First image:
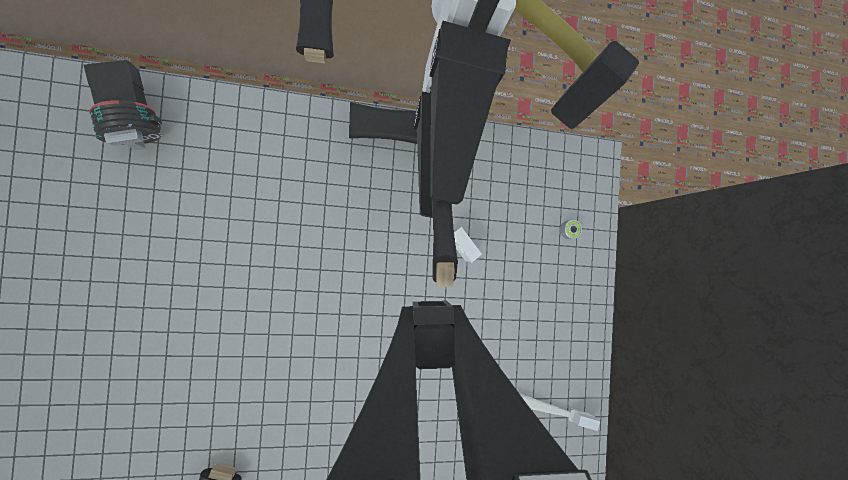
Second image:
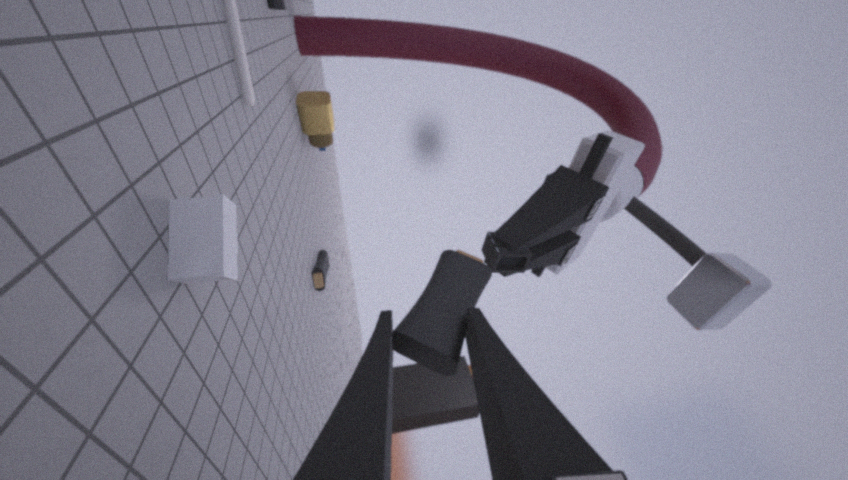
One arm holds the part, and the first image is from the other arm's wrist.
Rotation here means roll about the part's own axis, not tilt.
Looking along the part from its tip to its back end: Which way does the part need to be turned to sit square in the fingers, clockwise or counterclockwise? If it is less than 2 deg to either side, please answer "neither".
Clockwise
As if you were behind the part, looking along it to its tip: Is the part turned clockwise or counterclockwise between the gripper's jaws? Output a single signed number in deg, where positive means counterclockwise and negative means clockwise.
-13
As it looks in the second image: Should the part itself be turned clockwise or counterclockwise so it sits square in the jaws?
Counterclockwise
